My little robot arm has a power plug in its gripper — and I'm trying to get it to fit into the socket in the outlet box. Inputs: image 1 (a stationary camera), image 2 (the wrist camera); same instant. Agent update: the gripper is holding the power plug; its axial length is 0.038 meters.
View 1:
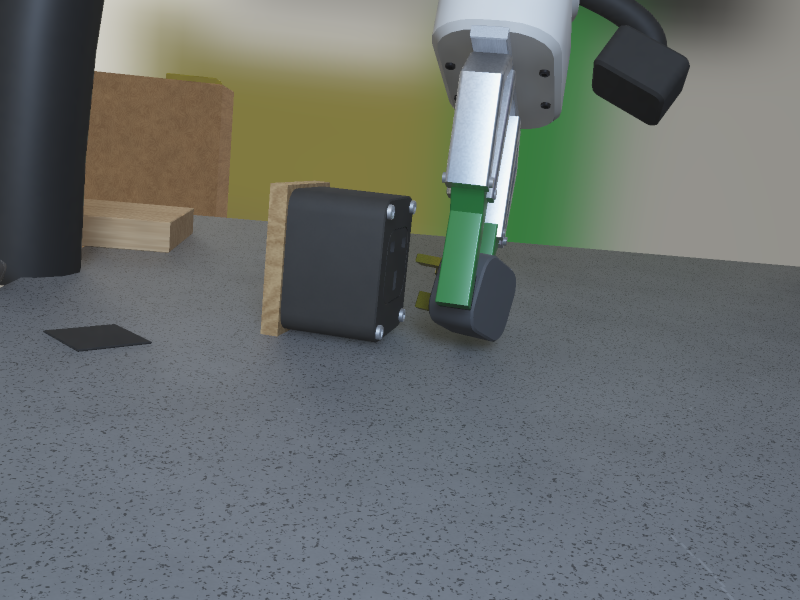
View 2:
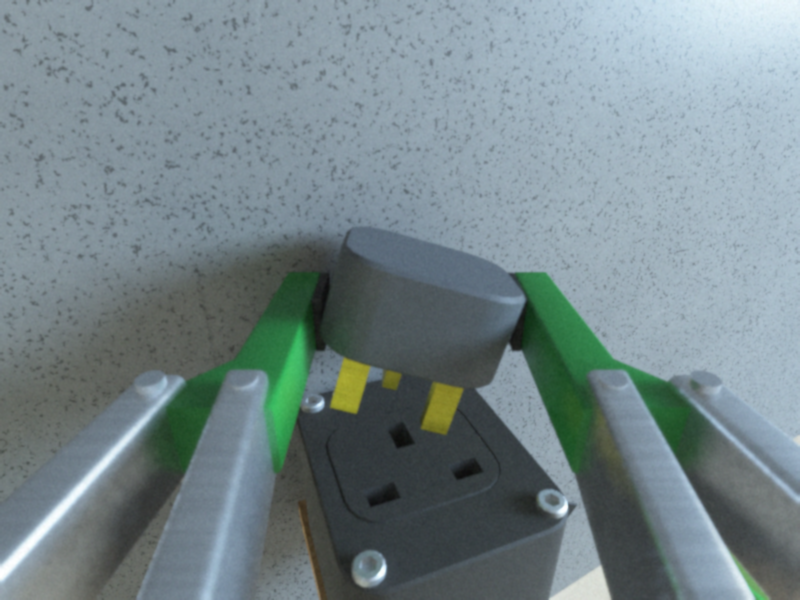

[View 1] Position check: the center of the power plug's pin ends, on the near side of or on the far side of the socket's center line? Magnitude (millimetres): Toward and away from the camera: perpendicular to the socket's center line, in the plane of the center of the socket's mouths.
4 mm to the far side
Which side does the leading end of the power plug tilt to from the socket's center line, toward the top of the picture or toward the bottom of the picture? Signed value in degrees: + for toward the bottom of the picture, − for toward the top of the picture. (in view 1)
-4
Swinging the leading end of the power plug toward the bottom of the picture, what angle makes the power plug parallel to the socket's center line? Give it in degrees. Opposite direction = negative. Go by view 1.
4
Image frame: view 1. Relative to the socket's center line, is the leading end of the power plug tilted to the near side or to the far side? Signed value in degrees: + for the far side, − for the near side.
17
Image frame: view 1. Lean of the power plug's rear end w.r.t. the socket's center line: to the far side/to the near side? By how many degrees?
17° to the near side
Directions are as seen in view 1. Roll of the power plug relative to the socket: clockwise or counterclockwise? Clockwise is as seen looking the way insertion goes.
Clockwise
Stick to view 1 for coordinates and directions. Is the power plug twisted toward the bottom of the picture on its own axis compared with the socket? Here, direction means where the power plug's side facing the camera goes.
No
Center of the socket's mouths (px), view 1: (396,264)
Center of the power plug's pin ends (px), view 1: (422,284)
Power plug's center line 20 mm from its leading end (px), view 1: (459,292)
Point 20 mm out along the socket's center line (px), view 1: (437,270)
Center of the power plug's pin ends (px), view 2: (388,396)
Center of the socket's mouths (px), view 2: (410,453)
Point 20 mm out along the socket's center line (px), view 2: (411,391)
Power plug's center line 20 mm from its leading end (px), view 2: (410,328)
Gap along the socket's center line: 13 mm
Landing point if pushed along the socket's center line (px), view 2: (389,435)
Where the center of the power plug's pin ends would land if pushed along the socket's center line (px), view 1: (396,280)
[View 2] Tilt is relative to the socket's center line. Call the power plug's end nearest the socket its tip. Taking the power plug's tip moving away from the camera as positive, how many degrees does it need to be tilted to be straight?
7°
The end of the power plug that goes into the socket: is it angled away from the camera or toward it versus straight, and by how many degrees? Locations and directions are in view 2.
Toward the camera, 7°
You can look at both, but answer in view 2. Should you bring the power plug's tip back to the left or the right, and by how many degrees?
The right, 16°
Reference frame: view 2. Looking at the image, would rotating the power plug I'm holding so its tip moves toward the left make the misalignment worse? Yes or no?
Yes
